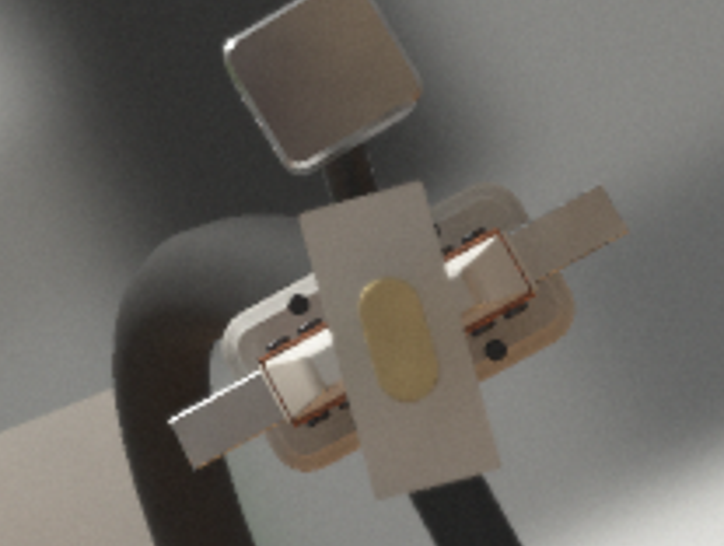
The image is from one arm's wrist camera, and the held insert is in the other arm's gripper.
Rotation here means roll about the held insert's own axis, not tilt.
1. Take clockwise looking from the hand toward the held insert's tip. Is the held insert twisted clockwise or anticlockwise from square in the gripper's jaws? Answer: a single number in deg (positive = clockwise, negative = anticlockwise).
-13.6

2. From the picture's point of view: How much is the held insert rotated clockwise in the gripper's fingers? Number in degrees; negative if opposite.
13.6

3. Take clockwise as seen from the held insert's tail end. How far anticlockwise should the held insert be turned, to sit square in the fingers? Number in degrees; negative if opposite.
-13.6

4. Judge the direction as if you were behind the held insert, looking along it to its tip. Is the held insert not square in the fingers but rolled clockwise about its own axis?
No
